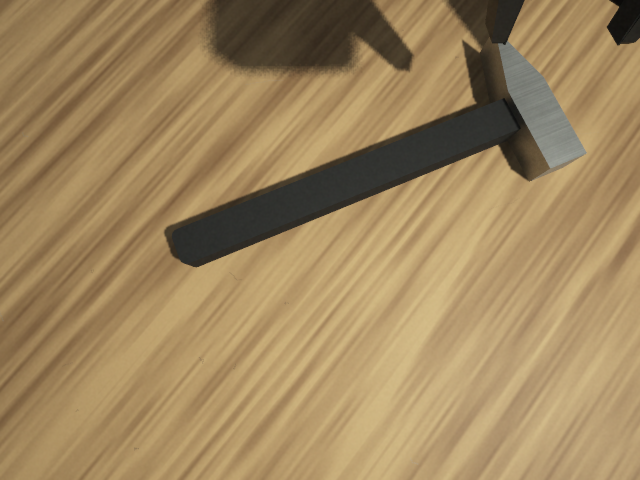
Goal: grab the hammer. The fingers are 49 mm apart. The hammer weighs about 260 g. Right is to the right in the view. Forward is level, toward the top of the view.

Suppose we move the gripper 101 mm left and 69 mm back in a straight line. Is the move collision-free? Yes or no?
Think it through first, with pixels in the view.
Path of the gripper's tip: (556, 36) to (332, 184)
Height above the table: 54 mm to 54 mm
Nothing is in the way.
Answer: Yes
